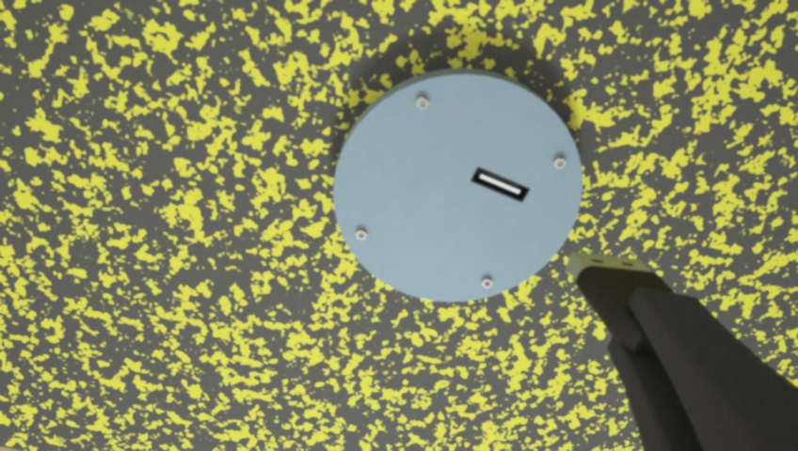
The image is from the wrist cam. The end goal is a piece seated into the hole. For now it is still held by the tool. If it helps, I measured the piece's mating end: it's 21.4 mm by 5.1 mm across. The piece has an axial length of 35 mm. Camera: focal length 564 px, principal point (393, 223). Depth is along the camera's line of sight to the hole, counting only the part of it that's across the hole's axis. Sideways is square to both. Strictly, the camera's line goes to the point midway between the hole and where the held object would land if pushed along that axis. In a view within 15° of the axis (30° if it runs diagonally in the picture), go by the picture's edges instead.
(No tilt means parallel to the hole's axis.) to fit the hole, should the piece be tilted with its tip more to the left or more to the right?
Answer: right
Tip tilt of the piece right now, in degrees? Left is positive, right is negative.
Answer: +6°
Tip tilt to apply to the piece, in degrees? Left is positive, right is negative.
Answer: -6°
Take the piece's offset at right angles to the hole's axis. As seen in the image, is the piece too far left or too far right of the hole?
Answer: Too far right
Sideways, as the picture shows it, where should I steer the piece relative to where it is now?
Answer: Further left
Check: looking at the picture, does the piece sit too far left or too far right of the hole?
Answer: Too far right
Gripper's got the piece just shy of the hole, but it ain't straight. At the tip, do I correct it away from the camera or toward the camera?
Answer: Away
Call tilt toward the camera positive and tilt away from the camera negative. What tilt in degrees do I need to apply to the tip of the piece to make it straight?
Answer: -7°
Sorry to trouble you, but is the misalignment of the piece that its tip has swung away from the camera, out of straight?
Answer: No
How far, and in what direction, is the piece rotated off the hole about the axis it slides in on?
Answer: 12 degrees counterclockwise
